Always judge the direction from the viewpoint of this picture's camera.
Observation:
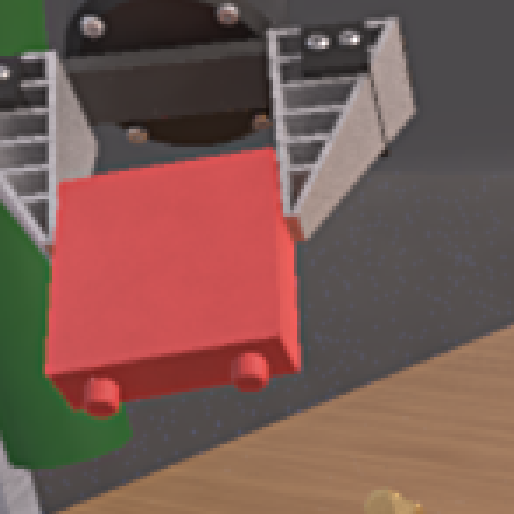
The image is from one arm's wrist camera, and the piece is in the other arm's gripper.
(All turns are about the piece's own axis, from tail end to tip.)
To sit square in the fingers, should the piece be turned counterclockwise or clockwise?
clockwise
